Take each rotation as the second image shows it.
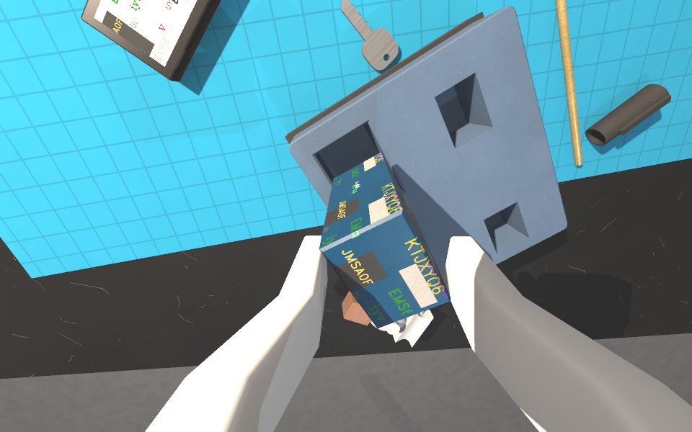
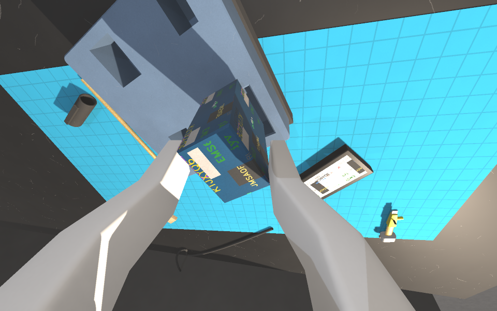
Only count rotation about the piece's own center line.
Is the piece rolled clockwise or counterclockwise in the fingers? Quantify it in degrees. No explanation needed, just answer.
Counterclockwise, 29°
